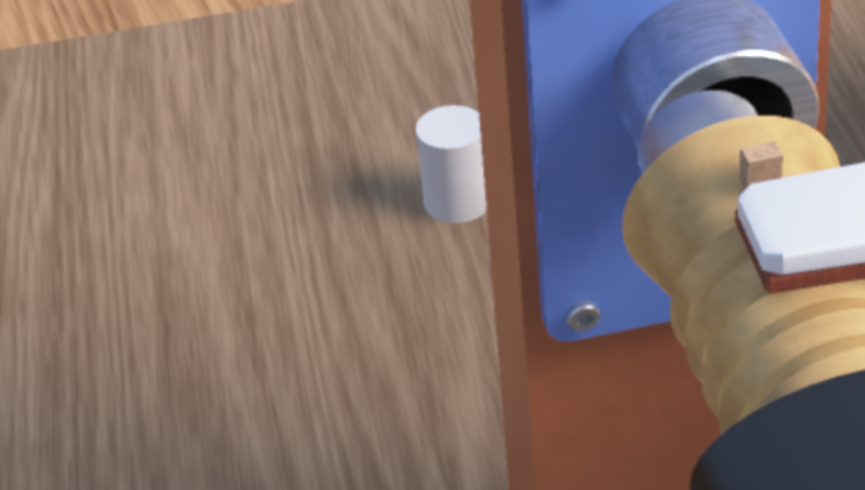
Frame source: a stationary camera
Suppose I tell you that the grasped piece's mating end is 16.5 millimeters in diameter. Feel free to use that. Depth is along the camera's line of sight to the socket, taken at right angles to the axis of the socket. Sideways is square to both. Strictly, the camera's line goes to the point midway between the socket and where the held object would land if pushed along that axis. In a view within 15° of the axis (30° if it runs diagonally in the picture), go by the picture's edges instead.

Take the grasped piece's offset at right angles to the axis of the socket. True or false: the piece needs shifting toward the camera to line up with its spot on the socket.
False

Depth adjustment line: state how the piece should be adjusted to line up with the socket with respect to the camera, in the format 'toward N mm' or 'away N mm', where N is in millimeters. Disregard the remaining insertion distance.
away 5 mm

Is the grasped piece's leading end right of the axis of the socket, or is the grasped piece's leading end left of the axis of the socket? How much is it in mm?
Left, 5 mm

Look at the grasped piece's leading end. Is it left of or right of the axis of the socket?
Left
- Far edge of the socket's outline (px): (754, 169)
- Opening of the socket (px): (731, 128)
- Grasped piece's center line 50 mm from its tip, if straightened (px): (845, 406)
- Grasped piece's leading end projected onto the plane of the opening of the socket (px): (686, 119)
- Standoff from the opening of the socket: 4 mm
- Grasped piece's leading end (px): (696, 137)
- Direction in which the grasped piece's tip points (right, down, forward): [-0.16, -0.60, 0.78]
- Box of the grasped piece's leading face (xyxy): [639, 90, 754, 183]
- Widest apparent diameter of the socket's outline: 130 px
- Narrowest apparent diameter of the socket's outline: 94 px

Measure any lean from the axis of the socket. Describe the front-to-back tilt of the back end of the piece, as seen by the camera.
Leaning away from the camera
